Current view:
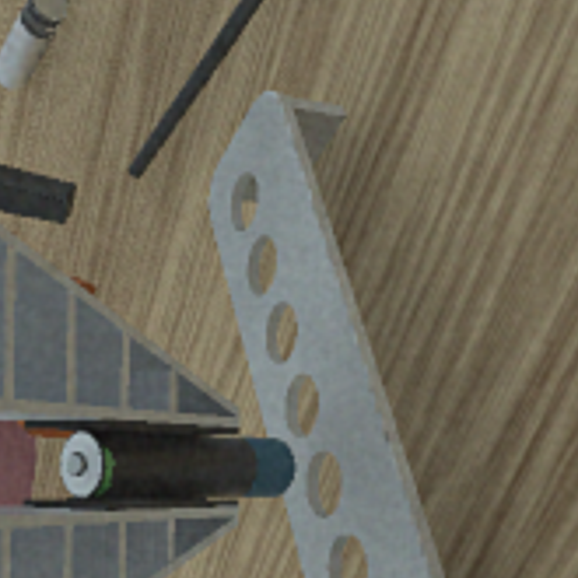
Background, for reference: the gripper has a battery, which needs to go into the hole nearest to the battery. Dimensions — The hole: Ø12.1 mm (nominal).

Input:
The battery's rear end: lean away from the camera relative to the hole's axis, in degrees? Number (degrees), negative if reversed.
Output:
-20
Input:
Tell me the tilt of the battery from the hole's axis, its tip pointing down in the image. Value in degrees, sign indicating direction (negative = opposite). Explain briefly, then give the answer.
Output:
Tip at (273, 467)
30 mm back along its center line: (149, 465)
If it were straight, that would be at (115, 465)
The difference has a component of 0.3 px down in the image
At about 6.21 px/mm, that's 0.3 / 6.21 = 0.0 mm
Its rear end leans asin(0.0 / 30) = 0° that way
Final answer: 0
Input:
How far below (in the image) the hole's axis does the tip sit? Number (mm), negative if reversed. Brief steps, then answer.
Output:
Tip at (273, 467), hole at (323, 484)
Gap along the axis ≈ 9.7 mm
Pushed straight in, it lands at (320, 468)
Its miss has a component of 15.5 px up in the image
Scale that way ≈ 5.57 px/mm
Offset = 15.5 / 5.57 = 2.8 mm
Final answer: -2.8
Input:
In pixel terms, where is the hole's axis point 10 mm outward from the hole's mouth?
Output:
(274, 483)
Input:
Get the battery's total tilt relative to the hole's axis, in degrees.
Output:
20 degrees
